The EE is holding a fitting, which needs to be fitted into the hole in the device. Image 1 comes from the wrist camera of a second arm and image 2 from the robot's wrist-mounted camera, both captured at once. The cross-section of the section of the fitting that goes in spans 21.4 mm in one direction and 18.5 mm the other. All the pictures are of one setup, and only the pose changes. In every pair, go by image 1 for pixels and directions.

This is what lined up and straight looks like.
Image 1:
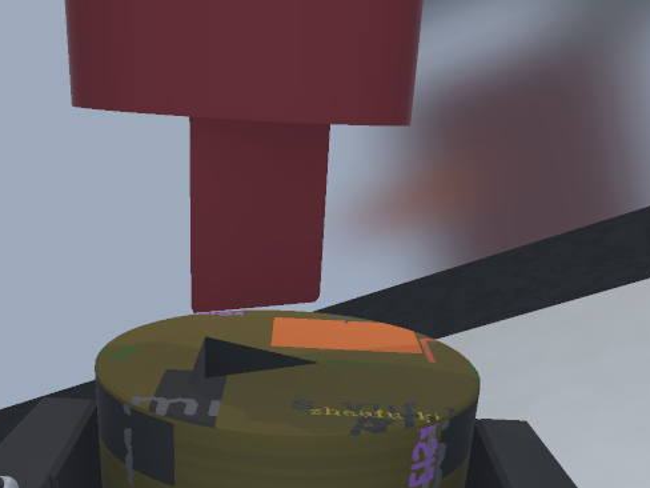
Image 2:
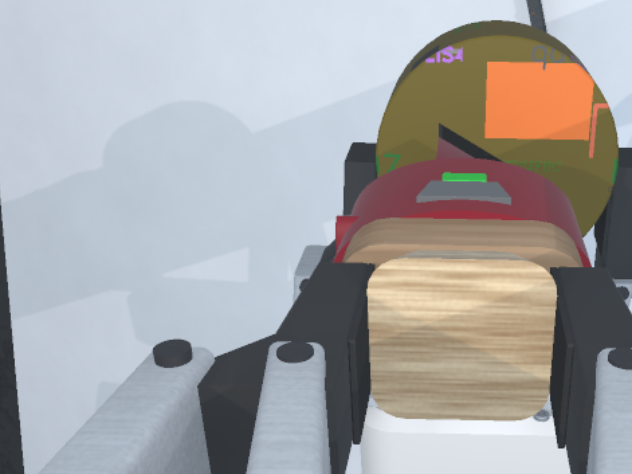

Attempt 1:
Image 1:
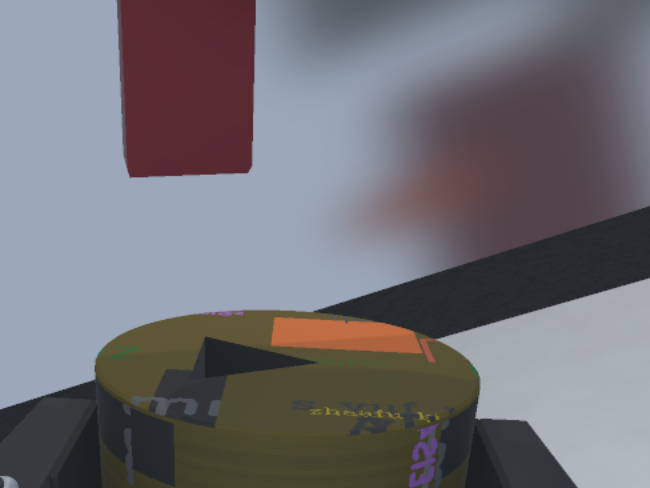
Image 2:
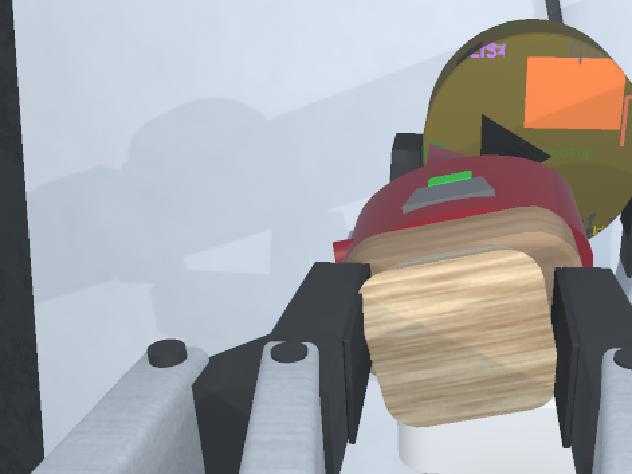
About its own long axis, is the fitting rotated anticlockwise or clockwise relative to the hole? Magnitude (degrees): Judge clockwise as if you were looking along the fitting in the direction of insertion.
12° anticlockwise

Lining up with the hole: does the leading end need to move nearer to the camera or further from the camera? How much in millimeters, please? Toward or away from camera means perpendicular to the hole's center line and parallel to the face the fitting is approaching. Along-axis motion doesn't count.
2.8 mm nearer

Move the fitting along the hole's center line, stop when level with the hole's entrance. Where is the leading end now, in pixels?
x=172, y=352

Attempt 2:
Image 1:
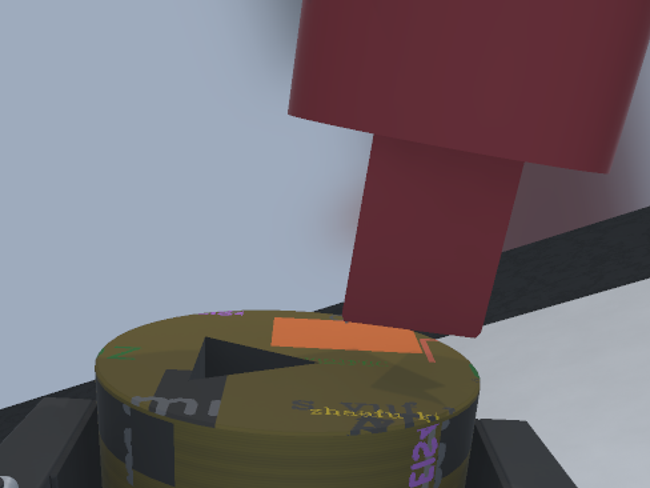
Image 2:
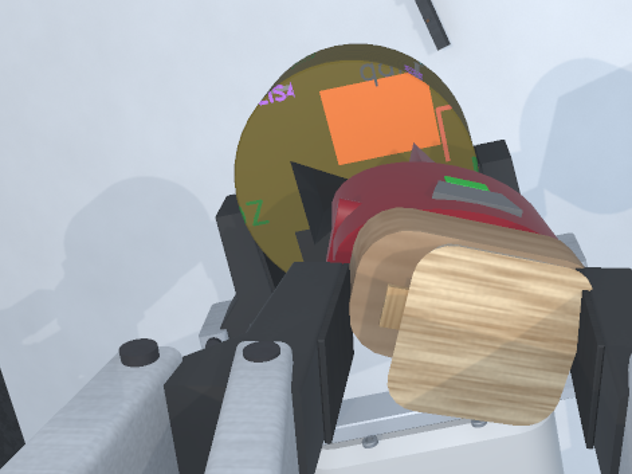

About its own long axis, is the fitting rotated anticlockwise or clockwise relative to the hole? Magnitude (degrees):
25° clockwise

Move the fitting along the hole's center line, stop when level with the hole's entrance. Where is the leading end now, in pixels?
x=397, y=367
